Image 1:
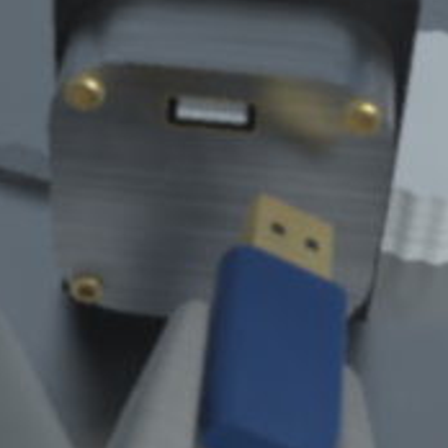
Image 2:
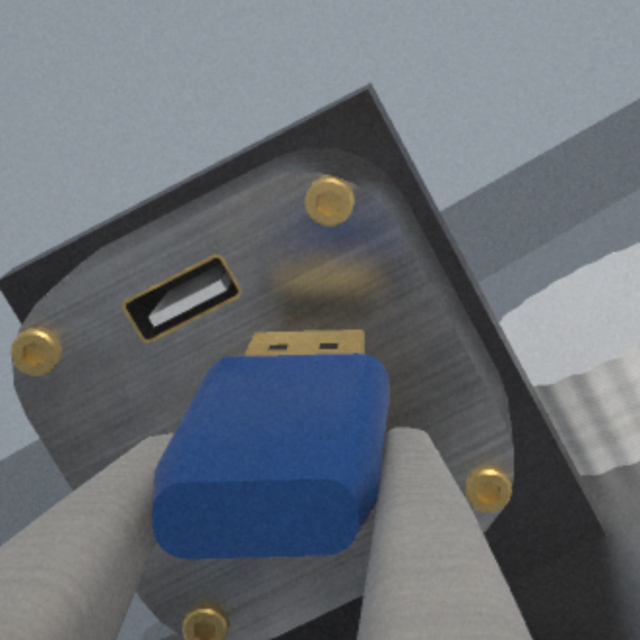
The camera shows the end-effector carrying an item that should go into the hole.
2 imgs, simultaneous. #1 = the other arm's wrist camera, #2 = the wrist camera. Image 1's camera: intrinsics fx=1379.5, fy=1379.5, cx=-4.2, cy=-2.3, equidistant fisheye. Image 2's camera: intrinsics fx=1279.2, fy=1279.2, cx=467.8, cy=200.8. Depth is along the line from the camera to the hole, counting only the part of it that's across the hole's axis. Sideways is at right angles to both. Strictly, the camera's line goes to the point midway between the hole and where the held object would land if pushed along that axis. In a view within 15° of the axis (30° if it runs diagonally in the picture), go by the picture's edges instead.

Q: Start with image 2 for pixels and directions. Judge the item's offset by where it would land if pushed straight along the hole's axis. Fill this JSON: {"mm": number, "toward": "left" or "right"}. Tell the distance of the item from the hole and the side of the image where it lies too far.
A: {"mm": 15.3, "toward": "right"}

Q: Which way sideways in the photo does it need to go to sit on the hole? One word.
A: left

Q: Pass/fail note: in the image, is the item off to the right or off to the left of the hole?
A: Off to the right

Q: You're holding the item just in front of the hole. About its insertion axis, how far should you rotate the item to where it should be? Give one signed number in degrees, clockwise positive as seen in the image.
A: -26°

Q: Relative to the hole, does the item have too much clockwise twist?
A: Yes.
